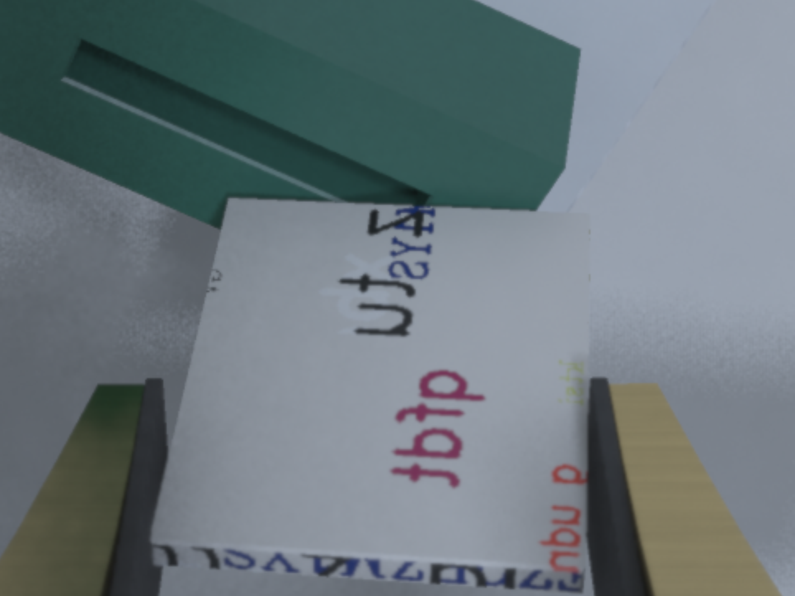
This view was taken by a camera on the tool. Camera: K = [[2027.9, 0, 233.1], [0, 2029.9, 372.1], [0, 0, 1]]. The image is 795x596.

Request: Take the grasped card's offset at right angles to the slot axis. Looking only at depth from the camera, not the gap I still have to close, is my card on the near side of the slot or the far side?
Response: It's on the far side.

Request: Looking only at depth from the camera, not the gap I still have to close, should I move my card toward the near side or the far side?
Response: Toward the near side.

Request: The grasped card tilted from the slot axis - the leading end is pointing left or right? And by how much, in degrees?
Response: left, 3 degrees

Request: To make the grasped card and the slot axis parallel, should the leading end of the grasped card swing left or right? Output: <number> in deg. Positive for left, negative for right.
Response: -3

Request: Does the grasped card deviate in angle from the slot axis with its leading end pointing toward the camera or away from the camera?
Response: away

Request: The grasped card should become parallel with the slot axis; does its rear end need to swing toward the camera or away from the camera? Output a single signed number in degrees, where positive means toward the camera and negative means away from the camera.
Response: -2

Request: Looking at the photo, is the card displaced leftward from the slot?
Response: No

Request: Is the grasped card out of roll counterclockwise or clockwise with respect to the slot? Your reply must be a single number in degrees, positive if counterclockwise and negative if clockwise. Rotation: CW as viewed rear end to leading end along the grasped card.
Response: 25

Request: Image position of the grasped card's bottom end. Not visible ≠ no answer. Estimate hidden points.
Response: x=407, y=216

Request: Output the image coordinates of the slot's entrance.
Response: x=247, y=138

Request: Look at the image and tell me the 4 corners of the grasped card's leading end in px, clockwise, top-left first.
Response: x=229, y=196, x=590, y=211, x=588, y=236, x=230, y=221

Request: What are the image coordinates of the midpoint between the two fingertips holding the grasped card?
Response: x=374, y=440

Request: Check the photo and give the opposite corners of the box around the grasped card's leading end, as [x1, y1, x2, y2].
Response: [229, 196, 590, 236]

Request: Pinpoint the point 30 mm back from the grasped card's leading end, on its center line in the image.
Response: x=367, y=542

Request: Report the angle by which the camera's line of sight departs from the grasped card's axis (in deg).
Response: 38 degrees

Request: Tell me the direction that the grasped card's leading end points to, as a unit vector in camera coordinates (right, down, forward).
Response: [0.14, -0.66, 0.73]

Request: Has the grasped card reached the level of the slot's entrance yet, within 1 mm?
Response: yes

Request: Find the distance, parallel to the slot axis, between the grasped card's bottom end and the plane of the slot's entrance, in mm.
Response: 0.9 mm

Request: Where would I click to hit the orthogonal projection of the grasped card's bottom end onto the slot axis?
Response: x=245, y=146

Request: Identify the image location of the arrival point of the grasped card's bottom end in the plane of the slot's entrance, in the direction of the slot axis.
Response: x=409, y=208
